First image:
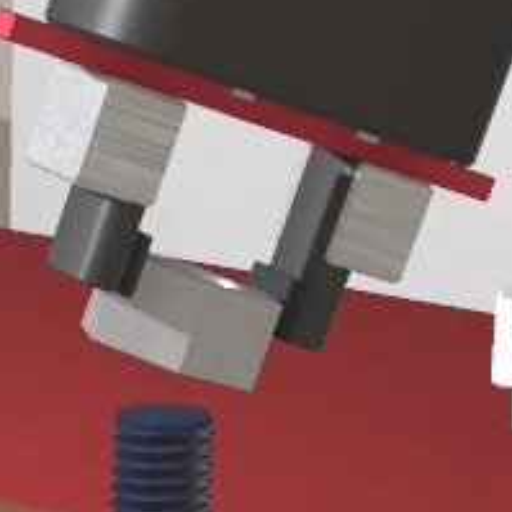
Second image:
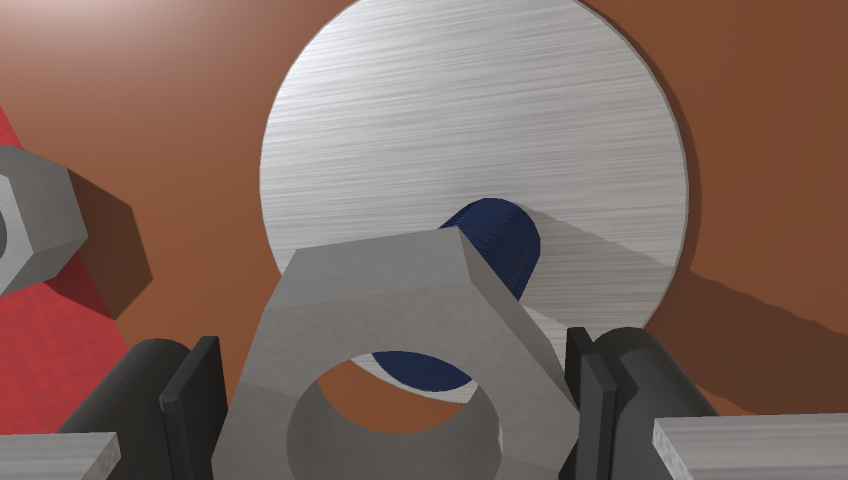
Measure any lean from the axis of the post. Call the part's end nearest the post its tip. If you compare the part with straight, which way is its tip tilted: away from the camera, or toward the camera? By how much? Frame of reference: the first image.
Toward the camera, 6 degrees
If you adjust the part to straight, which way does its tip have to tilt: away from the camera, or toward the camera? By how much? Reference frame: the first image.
Away from the camera, 6 degrees
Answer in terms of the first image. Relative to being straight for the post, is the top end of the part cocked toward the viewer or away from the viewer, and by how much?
Away from the viewer, 6°
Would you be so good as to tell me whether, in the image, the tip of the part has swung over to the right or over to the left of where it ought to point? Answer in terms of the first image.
It has swung 18° over to the left.
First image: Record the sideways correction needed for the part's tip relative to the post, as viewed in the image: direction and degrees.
Right, 18°
